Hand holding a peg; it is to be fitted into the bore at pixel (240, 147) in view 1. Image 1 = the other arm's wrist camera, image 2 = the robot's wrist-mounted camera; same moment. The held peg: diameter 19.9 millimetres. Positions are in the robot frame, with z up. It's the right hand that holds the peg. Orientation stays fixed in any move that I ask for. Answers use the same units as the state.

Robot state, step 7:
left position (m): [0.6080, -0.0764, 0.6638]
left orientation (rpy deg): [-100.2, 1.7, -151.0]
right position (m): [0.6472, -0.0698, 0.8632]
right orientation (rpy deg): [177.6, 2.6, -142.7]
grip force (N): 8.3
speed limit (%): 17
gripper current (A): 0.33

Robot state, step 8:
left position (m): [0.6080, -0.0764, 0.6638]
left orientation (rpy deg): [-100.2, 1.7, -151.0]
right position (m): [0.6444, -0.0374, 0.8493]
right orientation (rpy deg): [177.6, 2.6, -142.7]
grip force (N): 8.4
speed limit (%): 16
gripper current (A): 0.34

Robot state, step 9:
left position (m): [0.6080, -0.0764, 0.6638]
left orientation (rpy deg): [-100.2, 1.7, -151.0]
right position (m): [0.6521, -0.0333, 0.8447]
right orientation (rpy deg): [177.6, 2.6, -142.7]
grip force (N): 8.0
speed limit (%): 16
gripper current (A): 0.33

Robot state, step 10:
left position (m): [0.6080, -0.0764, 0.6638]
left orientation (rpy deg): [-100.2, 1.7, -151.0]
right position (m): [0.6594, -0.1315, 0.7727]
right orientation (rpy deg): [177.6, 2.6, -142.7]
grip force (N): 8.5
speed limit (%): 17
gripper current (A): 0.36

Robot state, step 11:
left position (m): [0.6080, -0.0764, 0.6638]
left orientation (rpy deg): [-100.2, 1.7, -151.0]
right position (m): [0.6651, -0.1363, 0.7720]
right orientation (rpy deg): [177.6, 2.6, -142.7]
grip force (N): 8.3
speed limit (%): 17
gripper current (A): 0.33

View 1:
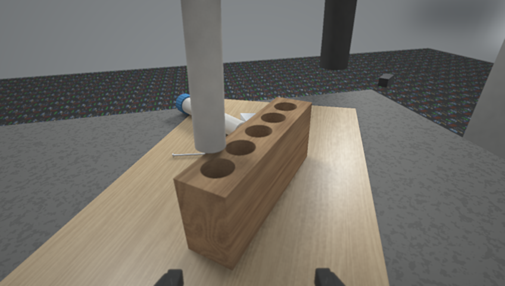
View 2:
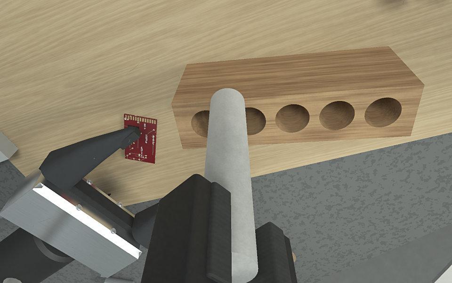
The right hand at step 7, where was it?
[0.6472, -0.0698, 0.8632]
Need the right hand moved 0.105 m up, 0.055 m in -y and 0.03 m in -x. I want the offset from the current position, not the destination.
[-0.0300, -0.0550, 0.1050]
